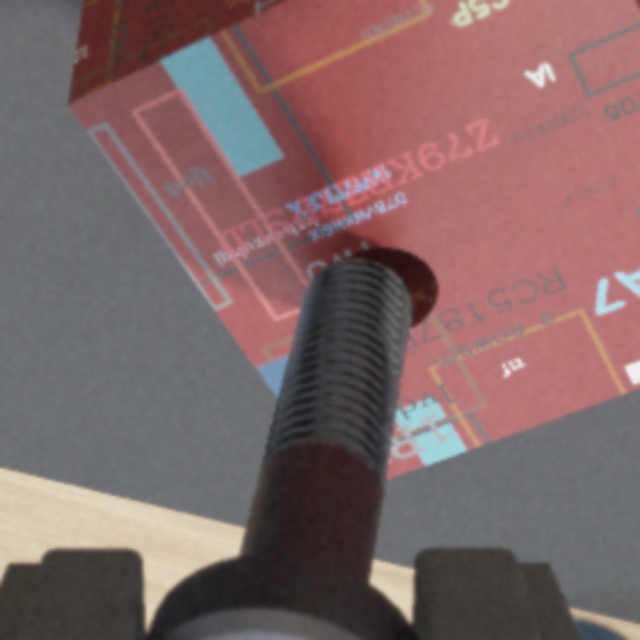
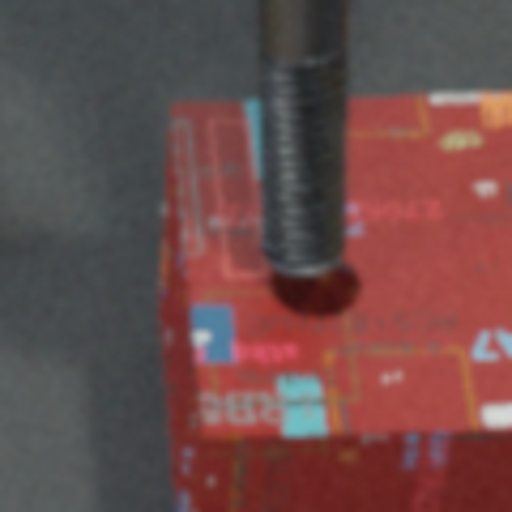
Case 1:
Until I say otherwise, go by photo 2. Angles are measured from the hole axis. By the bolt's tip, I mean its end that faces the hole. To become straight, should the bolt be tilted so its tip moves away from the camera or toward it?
It should be tilted so its tip moves away from the camera.

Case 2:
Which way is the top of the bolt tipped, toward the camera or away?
away

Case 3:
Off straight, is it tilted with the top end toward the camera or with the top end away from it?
Top away

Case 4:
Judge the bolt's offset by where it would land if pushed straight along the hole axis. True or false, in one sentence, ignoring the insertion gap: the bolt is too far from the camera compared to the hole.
True, it is too far from the camera.

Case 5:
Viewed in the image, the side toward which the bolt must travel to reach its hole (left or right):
Right

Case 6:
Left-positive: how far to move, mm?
-2.1 mm

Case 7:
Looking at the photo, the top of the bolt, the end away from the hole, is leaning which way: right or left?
left

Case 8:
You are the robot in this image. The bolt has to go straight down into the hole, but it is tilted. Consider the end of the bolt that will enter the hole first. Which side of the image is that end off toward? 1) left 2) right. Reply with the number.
2
